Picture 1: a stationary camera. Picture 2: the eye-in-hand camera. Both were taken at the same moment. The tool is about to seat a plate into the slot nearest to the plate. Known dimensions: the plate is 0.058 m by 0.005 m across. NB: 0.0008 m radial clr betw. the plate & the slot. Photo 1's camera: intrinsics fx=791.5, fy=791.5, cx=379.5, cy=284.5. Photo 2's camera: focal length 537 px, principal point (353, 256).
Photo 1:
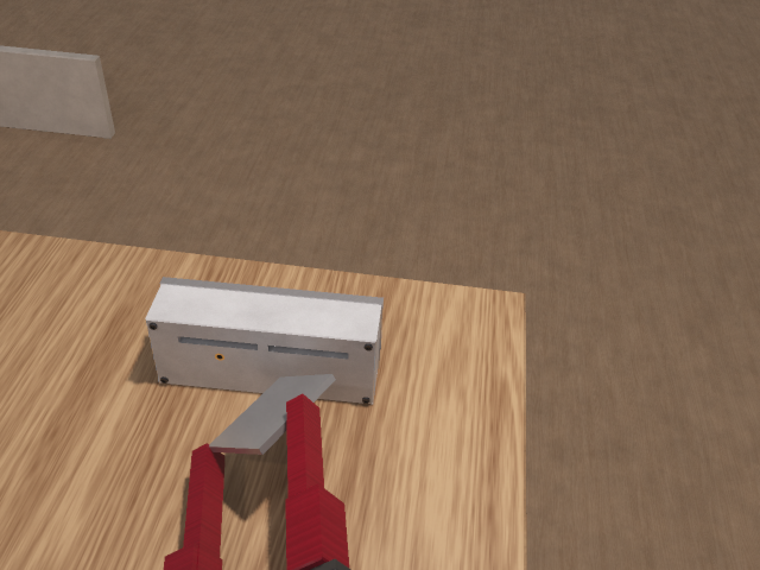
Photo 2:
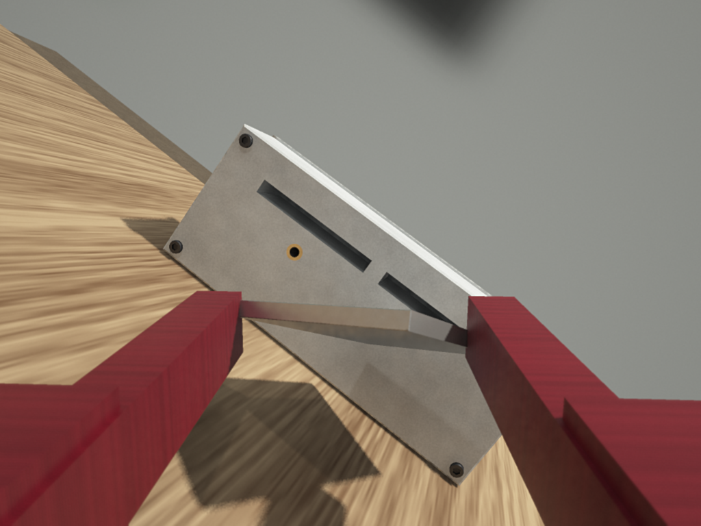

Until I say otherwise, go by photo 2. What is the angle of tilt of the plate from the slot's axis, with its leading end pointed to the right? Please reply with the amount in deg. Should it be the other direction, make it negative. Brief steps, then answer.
Leading end at (434, 344)
50 mm back along its center line: (367, 327)
If it were straight, that would be at (426, 381)
The difference has a component of 61.6 px to the left
At about 3.32 px/mm, that's 61.6 / 3.32 = 18.6 mm
Its rear end leans asin(18.6 / 50) = 22° that way, so its leading end points to the right
Final answer: 22
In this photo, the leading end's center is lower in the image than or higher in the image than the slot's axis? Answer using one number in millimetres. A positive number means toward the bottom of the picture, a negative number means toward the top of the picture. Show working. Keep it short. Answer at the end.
Leading end at (434, 344), slot at (438, 320)
Gap along the axis ≈ 20.8 mm
Pushed straight in, it lands at (436, 333)
Its miss has a component of 13.0 px toward the bottom of the picture
Scale that way ≈ 2.35 px/mm
Offset = 13.0 / 2.35 = 5.5 mm
Final answer: 5.5
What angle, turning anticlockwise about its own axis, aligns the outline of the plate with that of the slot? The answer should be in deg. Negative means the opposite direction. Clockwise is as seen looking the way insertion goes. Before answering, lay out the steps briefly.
Across its leading end, its midline runs from (433, 351) to (434, 337)
Matched to the slot, that would run from (430, 349) to (438, 339)
So it's rolled about 35° anticlockwise
Final answer: -35
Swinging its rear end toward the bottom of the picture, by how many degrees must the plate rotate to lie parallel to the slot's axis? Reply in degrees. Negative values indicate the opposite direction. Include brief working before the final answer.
Leading end at (434, 344)
50 mm back along its center line: (367, 327)
If it were straight, that would be at (426, 381)
The difference has a component of 46.8 px toward the top of the picture
At about 3.29 px/mm, that's 46.8 / 3.29 = 14.2 mm
Its rear end leans asin(14.2 / 50) = 16° that way, so its leading end points toward the bottom of the picture
Final answer: 16
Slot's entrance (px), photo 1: (308, 352)
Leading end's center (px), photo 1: (307, 378)
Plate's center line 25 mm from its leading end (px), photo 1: (285, 399)
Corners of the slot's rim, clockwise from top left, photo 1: (267, 345), (348, 353), (348, 359), (268, 351)
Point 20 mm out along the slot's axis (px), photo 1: (303, 372)
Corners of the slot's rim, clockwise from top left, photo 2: (386, 271), (501, 358), (491, 371), (377, 284)
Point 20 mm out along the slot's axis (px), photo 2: (436, 329)
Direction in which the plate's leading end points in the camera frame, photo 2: [0.53, 0.24, 0.81]
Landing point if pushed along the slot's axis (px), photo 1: (311, 357)
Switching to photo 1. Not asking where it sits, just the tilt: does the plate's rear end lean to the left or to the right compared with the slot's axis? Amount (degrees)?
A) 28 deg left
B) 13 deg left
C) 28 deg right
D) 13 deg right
A
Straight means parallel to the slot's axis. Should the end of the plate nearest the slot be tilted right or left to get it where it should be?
left
